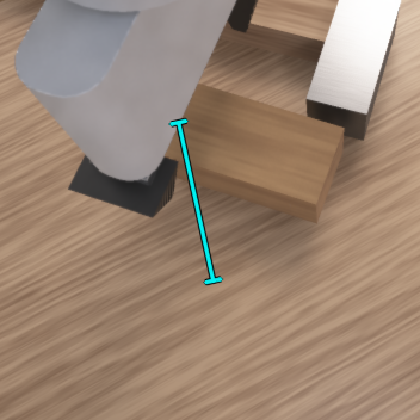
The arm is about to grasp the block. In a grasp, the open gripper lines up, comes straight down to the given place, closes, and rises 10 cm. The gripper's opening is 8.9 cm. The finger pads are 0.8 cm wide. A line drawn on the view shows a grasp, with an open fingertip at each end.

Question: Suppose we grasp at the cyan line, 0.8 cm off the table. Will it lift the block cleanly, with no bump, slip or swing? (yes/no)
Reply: no
